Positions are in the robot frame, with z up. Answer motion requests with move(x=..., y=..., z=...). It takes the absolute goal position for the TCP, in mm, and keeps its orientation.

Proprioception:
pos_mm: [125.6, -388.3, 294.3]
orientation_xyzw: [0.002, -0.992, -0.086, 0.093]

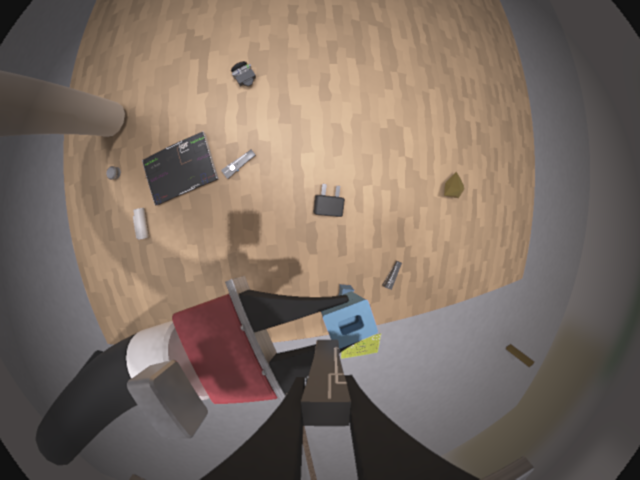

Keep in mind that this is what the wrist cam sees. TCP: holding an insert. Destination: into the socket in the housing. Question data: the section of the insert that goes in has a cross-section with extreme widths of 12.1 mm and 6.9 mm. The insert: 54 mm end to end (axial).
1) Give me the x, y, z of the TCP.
[125.6, -388.3, 294.3]
